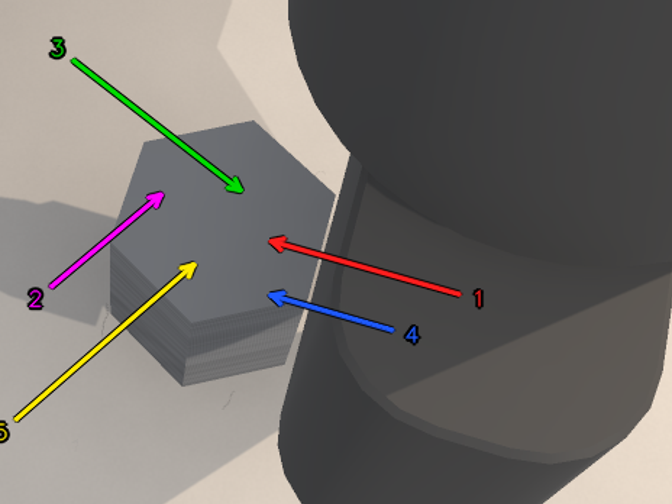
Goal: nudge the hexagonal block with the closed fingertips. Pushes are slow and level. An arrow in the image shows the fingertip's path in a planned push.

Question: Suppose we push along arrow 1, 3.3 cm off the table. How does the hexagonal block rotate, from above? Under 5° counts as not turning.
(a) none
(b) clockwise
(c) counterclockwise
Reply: a
